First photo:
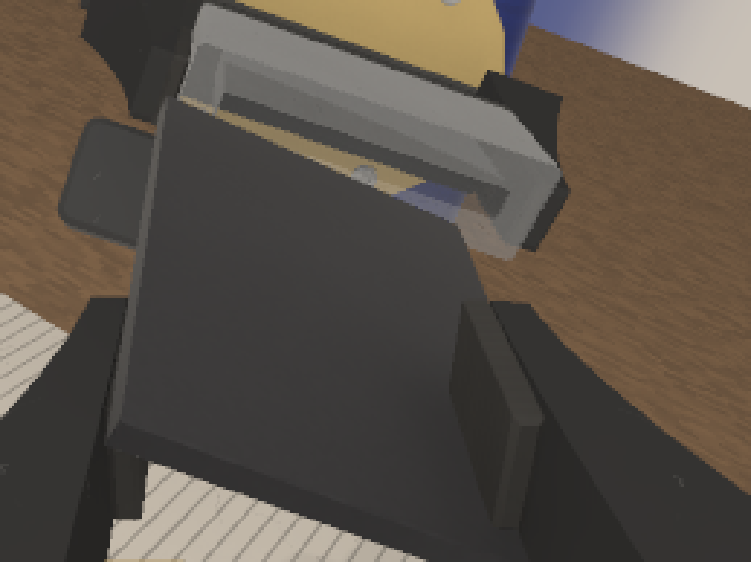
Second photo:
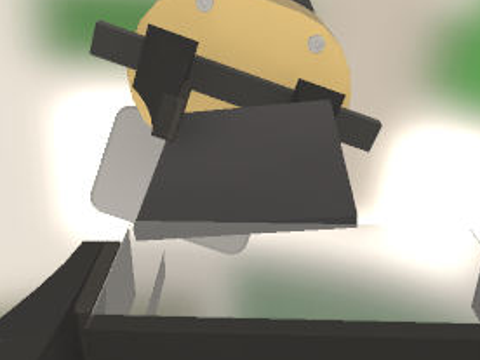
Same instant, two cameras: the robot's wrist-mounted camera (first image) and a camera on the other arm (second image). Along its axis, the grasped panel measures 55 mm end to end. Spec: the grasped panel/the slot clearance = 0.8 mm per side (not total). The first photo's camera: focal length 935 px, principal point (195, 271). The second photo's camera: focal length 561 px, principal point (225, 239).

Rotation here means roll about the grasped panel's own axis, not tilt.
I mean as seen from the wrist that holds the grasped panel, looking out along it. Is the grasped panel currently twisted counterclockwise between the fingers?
No
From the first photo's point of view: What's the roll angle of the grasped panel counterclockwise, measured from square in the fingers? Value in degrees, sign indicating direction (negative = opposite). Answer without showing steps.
-25
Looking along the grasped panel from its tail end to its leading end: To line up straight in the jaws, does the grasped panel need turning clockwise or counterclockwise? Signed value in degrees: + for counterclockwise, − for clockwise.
25
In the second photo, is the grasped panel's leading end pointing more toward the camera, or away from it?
Toward
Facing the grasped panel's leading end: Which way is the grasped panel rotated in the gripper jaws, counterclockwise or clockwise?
Counterclockwise
